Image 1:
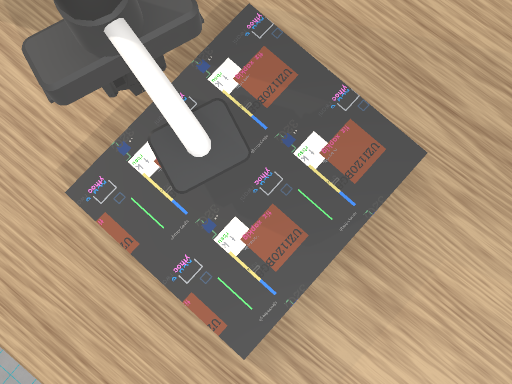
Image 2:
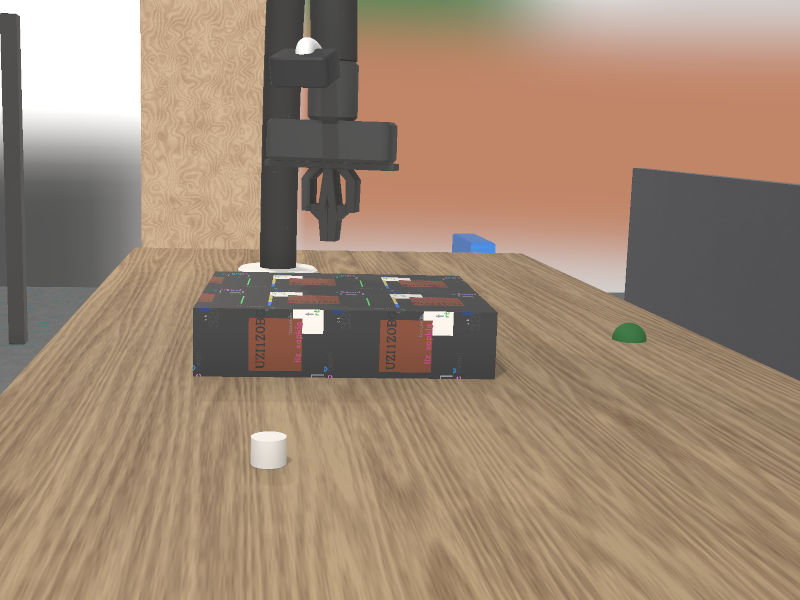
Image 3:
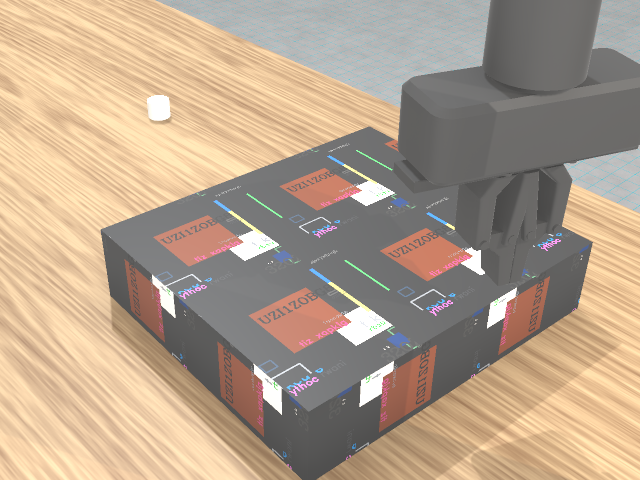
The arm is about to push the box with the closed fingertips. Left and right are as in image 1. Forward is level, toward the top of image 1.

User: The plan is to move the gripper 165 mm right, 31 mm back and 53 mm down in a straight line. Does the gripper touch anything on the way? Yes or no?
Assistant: Yes
